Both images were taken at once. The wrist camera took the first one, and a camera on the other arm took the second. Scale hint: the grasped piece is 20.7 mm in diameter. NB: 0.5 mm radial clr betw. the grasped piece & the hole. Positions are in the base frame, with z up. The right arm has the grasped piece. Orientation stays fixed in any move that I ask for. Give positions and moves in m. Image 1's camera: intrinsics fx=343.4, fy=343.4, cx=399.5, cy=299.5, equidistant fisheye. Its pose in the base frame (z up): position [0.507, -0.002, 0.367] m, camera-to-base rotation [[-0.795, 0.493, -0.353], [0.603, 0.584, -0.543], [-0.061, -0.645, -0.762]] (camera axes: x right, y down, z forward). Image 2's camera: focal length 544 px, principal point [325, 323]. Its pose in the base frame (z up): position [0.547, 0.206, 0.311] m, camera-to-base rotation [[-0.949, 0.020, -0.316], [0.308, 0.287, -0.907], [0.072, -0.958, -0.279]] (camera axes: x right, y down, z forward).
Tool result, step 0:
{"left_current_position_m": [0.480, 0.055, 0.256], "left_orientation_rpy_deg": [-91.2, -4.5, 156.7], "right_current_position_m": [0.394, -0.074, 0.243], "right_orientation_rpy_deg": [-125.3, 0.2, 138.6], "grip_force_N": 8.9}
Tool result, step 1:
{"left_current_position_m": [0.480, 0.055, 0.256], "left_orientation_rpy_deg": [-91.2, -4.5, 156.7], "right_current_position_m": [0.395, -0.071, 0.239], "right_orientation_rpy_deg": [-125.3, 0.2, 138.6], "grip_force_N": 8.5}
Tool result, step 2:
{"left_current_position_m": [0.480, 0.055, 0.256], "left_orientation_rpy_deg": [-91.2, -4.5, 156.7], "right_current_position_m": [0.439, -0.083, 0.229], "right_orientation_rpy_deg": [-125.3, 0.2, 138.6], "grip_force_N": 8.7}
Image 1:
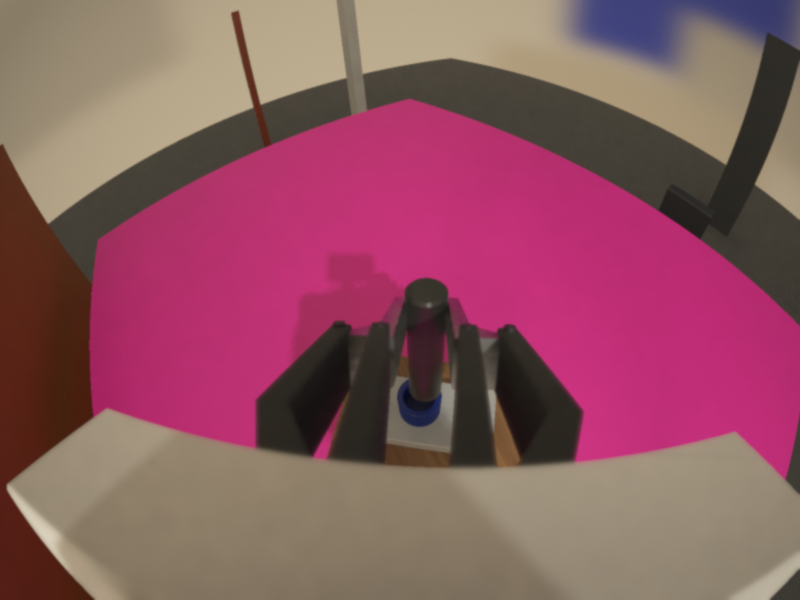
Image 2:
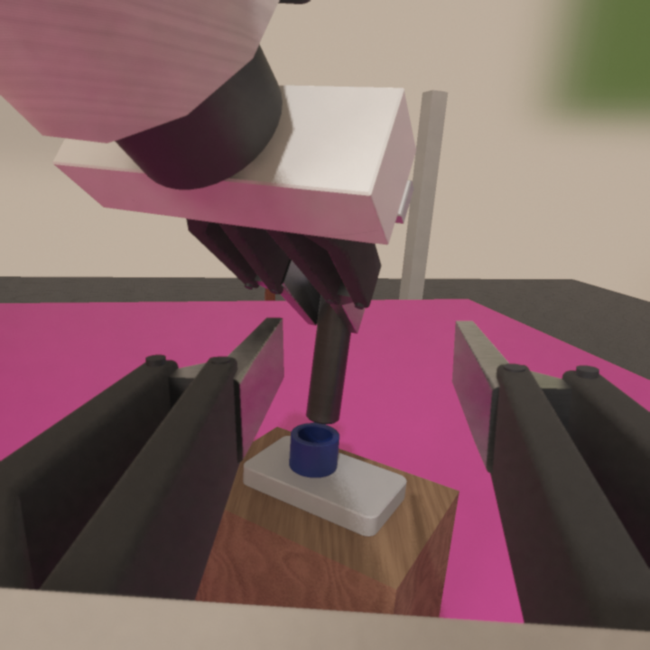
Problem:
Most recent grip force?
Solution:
8.7 N
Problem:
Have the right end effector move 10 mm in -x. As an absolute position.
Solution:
[0.429, -0.083, 0.229]
